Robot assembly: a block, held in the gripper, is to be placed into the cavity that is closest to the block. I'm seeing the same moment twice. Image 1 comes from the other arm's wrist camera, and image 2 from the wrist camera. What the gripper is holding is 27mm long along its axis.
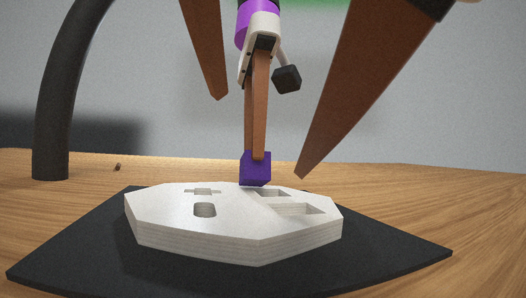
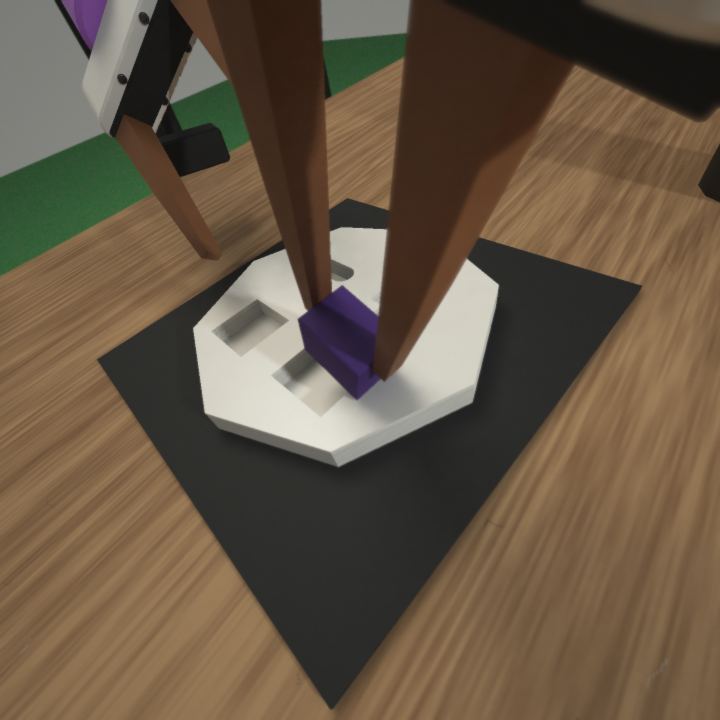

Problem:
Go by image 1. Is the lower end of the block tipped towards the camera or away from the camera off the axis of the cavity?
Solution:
Towards
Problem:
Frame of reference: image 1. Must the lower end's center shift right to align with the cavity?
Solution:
Yes
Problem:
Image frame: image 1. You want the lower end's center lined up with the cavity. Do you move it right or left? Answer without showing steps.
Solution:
Right
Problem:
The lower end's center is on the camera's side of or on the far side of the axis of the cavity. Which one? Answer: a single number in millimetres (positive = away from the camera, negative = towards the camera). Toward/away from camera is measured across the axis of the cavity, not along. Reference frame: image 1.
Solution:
6.2
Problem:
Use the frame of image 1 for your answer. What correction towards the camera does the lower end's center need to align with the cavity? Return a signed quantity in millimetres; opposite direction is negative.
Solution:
6.2
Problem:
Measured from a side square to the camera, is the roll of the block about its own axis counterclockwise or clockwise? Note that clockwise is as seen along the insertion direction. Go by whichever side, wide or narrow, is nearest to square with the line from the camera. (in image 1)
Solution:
Counterclockwise
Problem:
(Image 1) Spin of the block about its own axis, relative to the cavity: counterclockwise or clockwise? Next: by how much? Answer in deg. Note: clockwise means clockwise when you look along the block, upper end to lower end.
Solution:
2.2° clockwise
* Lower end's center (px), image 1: (253, 183)
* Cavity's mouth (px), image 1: (270, 192)
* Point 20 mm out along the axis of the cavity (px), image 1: (272, 170)
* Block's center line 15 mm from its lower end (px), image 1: (254, 168)
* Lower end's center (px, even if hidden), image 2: (349, 358)
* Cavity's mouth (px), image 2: (316, 375)
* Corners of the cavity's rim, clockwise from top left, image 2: (270, 375), (312, 341), (365, 376), (320, 417)
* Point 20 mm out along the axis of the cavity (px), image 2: (304, 347)
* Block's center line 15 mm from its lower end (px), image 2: (349, 342)
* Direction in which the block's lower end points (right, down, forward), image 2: [-0.03, 0.43, 0.90]
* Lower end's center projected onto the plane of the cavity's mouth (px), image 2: (352, 367)
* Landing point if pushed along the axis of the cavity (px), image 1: (253, 190)
